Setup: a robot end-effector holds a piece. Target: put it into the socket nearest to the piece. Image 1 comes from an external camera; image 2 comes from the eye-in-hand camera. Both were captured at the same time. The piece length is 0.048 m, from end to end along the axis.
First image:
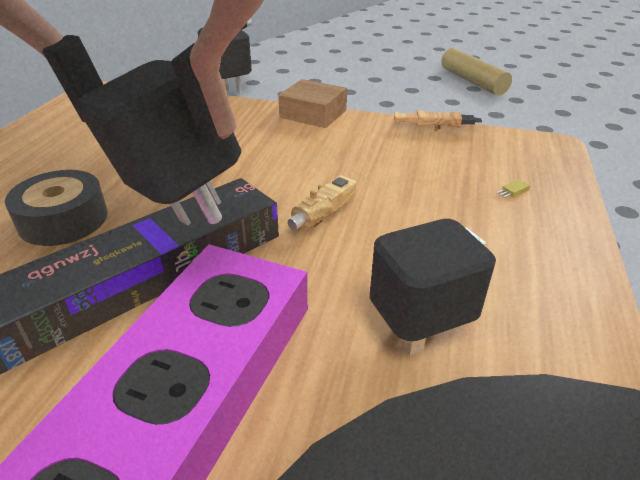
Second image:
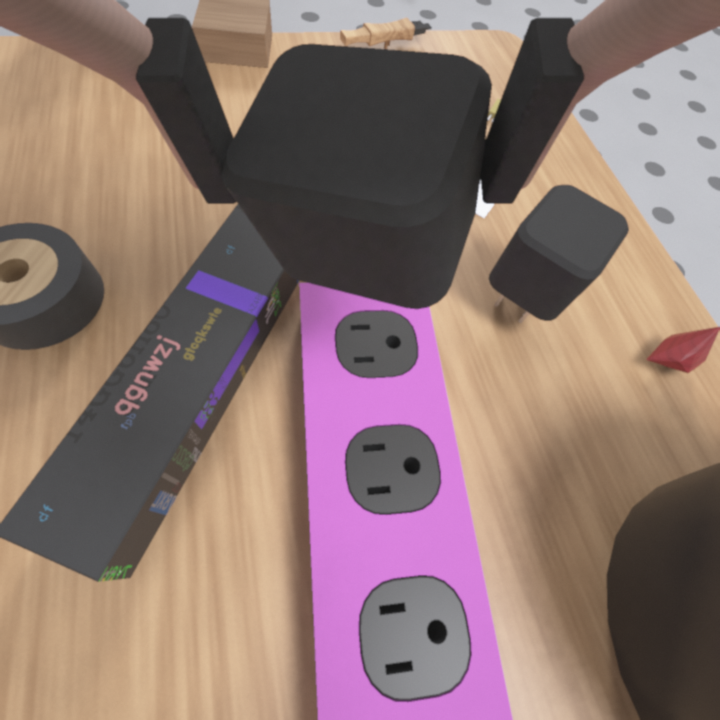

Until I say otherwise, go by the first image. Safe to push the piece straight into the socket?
No. Tilt the piece's top 17 degrees right and 6 degrees to the near side, pivoting on its tip. Twist it 27 degrees counterclockwise, as seen from its top. Move the piece 3.3 mm right. Then slide it straight in.
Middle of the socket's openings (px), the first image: (229, 298)
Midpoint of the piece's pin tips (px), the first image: (207, 216)
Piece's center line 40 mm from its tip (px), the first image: (149, 108)
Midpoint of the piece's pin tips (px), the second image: (387, 277)
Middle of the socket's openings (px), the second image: (376, 342)
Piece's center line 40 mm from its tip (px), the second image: (358, 157)
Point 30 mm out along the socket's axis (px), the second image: (391, 292)
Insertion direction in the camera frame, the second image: [-0.10, 0.43, 0.90]
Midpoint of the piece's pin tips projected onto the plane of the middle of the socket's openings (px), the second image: (369, 347)
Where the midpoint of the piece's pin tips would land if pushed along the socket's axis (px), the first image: (221, 299)
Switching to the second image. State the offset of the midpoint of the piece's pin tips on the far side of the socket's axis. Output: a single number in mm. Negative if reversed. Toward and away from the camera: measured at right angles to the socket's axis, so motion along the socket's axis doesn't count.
-2.5
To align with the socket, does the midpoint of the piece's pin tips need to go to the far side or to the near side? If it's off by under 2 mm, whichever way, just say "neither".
Far side
